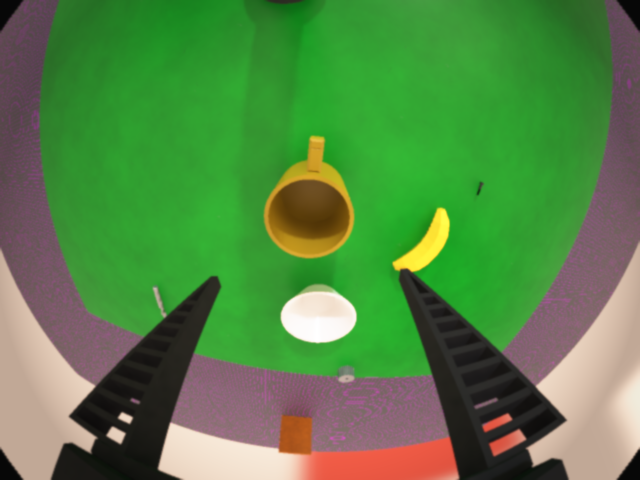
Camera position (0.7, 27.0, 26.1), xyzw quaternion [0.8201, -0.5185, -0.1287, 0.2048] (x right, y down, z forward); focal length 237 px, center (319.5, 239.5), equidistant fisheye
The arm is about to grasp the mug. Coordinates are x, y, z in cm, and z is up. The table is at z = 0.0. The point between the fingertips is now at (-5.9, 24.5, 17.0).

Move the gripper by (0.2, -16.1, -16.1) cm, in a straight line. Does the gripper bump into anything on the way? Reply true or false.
false

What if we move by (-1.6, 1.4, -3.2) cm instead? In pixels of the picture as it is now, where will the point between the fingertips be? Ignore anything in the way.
(278, 259)

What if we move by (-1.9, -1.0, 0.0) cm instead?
(309, 311)

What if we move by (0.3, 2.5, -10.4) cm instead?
(287, 191)

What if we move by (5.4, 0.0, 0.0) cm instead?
(363, 177)

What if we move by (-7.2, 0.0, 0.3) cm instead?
(263, 358)

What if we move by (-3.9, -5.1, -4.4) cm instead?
(350, 303)

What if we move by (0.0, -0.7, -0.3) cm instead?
(319, 281)

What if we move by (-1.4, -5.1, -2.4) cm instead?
(371, 298)
